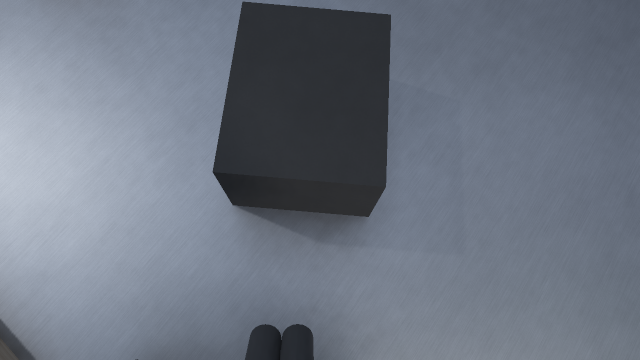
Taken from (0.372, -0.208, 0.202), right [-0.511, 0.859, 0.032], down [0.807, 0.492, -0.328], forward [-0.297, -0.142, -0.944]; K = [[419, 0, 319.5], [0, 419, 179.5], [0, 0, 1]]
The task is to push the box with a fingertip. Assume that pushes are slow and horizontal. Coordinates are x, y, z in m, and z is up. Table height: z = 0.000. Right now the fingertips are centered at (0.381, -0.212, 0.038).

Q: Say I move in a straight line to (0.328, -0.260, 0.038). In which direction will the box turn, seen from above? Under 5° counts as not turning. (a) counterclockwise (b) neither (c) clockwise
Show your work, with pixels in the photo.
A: The push goes from (282, 340) to (253, 161).
In the photo, it goes mostly up.
The center of mass is at (308, 114). Projected to the push's height, it's at (308, 99).
The push's line passes left of the center of mass.
Pushing up, left of the center of mass, turns it clockwise.
Answer: c
